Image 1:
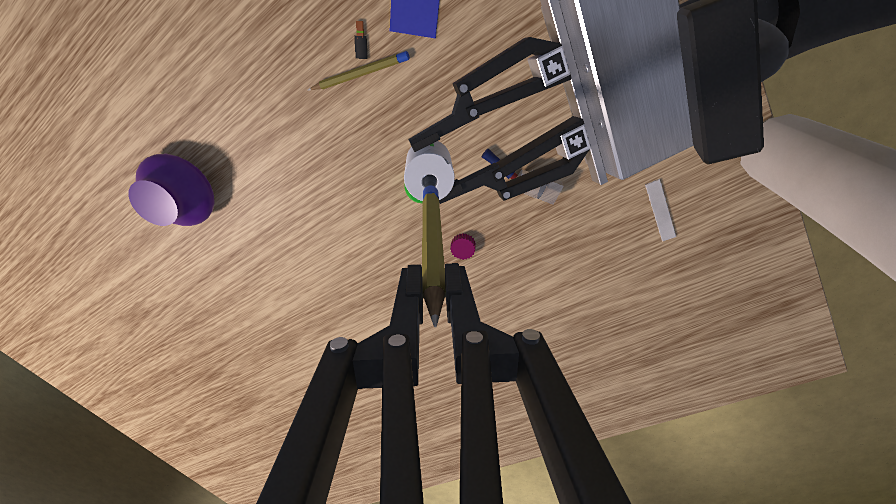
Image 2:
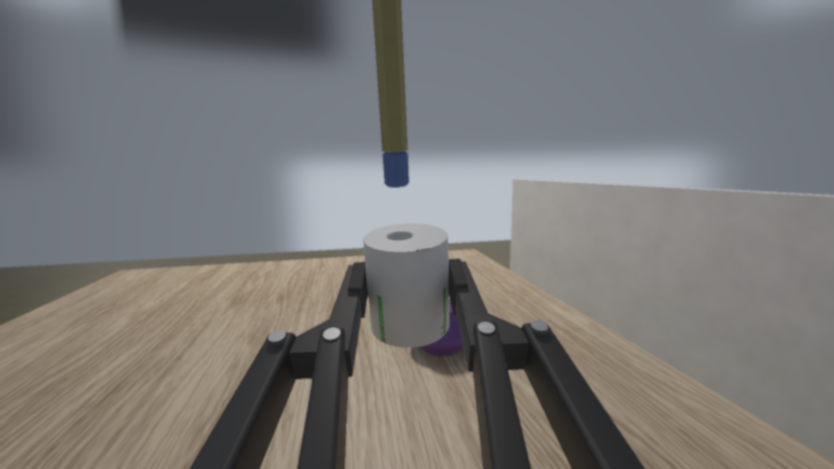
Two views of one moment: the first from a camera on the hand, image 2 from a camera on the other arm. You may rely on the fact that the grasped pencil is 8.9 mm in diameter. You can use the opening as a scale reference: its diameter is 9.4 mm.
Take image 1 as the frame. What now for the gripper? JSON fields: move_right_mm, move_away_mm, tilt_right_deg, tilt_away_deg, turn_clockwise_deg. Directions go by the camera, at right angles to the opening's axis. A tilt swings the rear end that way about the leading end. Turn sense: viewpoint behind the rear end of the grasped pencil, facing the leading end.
{"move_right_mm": -0.1, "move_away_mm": 0.1, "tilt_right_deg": 0, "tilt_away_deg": 0, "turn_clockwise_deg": 0}
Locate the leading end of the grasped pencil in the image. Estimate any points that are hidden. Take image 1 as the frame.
[430, 192]
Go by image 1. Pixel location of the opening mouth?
[429, 182]
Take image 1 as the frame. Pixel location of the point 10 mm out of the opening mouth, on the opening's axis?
[430, 187]
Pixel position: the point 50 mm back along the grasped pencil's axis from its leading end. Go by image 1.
[431, 229]
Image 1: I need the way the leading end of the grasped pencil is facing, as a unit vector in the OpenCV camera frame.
[-0.05, -0.48, 0.88]
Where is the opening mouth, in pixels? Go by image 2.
[399, 235]
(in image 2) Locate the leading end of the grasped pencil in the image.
[397, 185]
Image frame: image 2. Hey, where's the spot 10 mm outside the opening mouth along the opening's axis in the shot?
[398, 209]
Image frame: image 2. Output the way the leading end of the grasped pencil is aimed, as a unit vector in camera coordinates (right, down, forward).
[0.04, 0.94, 0.33]
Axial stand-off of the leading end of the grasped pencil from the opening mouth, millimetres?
19 mm
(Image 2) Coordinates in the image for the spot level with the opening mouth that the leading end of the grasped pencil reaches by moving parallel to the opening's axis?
[399, 235]
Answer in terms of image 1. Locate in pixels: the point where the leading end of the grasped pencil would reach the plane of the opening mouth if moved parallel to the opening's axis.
[430, 181]
